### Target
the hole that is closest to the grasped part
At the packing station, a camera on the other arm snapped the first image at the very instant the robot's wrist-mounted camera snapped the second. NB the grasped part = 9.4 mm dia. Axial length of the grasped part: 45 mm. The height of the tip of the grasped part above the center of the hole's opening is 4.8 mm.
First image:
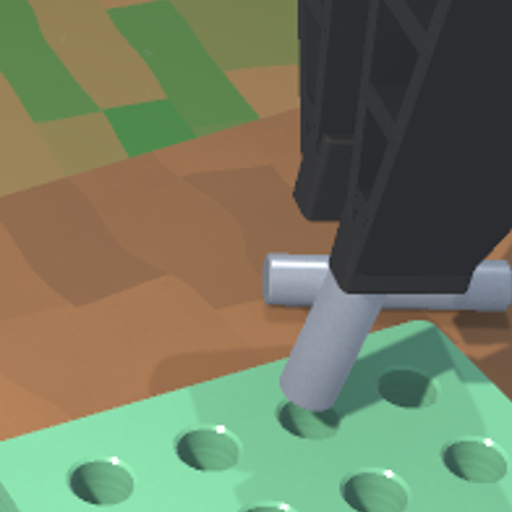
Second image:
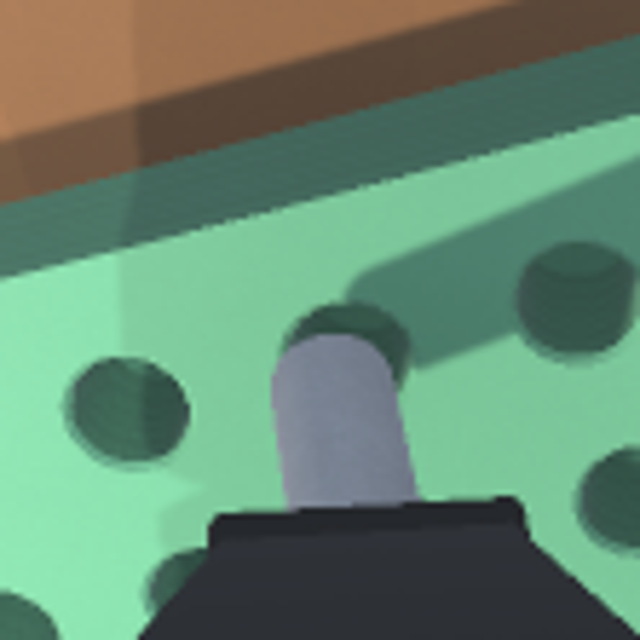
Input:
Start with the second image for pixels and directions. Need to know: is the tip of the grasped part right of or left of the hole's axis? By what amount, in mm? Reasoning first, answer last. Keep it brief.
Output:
Leading end at [330, 382], hole at [349, 361]
Gap along the axis ≈ 4.8 mm
Pushed straight in, it lands at [336, 353]
Its miss has a component of 13.9 px left
Scale that way ≈ 12.83 px/mm
Offset = 13.9 / 12.83 = 1.1 mm
=> left, 1.1 mm
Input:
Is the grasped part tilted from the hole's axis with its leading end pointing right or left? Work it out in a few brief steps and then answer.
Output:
Leading end at [330, 382]
10 mm back along its center line: [344, 458]
If it were straight, that would be at [317, 447]
The difference has a component of 28.3 px right
At about 13.88 px/mm, that's 28.3 / 13.88 = 2.0 mm
Its back end leans asin(2.0 / 10) = 12° that way, so its leading end points left
=> left
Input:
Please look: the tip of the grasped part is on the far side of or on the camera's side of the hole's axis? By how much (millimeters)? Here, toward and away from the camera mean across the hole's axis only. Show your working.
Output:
The second image: leading end at [330, 382], hole at [349, 361]
The first image: leading end at [306, 390], hole at [310, 416]
Let g be the gap along the axis, d the offset away from the second image's camera, and s the offset to the right in the second image
s ≈ -1.1 mm
In the second image it looks 1.8 mm out along the axis: 0.47 g + 0.88 d + 0.01 s = 1.8
In the first image it looks 3.8 mm out along the axis: 0.76 g - 0.64 d + 0.12 s = 3.8
Solving: g = 4.8 mm, d = -0.5 mm
=> camera's side, 0.5 mm
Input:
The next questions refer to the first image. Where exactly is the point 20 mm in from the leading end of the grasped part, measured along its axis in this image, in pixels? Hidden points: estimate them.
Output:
[349, 299]
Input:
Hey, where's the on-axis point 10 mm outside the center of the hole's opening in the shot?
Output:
[317, 367]
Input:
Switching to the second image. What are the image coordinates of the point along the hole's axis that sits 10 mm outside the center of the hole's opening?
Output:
[337, 423]
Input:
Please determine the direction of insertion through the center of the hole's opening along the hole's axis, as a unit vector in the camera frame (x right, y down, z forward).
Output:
[0.04, -0.28, 0.96]
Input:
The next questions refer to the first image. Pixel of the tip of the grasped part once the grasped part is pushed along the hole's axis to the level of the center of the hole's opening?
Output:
[303, 413]
